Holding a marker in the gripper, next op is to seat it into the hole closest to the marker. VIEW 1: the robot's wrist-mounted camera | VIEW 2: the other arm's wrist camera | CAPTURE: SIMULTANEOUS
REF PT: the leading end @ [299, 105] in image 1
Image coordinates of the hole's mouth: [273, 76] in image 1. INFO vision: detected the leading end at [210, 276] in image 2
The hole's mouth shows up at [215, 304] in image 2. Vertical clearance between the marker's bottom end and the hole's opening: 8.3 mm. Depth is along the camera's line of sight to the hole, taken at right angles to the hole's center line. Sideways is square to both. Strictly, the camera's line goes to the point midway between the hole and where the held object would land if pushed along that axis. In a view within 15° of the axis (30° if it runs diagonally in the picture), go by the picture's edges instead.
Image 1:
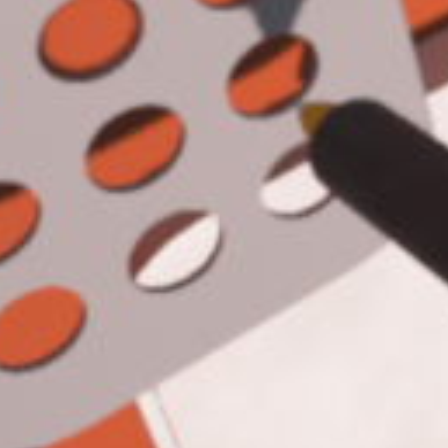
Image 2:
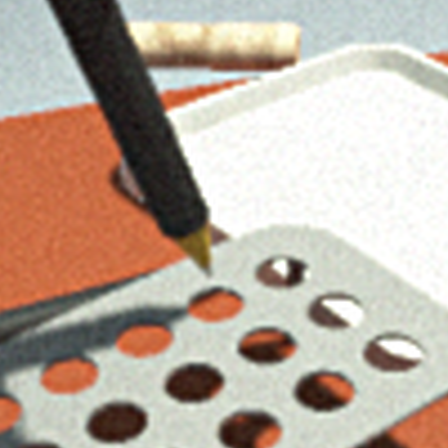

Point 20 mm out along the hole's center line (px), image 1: [338, 157]
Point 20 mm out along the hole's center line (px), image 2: [210, 233]
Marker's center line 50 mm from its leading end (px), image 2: [132, 108]
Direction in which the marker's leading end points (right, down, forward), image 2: [0.29, 0.64, 0.71]
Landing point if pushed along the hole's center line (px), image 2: [213, 305]
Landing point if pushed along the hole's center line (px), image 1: [273, 73]
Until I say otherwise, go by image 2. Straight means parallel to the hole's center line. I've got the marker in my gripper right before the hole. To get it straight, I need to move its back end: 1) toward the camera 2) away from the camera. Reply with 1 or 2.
2
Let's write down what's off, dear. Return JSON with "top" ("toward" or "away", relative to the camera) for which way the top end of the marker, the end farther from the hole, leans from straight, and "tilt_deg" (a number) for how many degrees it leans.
{"top": "toward", "tilt_deg": 7}
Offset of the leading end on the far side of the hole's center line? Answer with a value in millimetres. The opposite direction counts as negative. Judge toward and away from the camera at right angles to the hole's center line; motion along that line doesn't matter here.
-0.2
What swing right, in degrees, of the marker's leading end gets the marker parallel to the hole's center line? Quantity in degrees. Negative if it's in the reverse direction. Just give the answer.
-16
